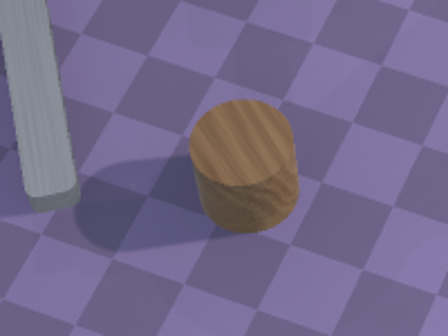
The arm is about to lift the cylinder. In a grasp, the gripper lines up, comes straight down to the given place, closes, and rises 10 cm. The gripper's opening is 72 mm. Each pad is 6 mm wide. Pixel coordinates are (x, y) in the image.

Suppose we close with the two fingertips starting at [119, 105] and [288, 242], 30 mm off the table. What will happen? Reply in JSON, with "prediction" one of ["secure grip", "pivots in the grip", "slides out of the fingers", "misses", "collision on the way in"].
{"prediction": "misses"}
